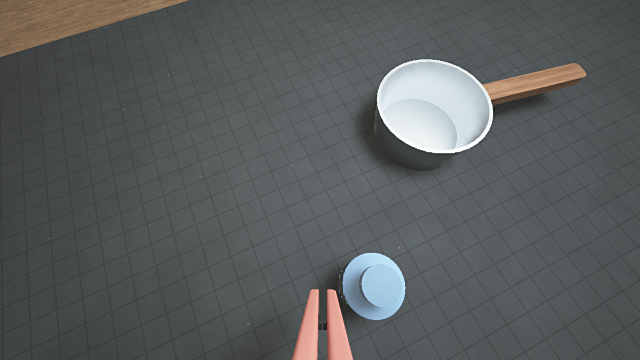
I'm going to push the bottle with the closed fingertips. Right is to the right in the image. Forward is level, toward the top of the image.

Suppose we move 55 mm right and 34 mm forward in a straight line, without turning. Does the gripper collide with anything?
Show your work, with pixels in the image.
Path of the gripper's tip: [322, 292] to [402, 237]
Height above the table: 118 mm to 118 mm
Nothing is in the way.
Answer: No.
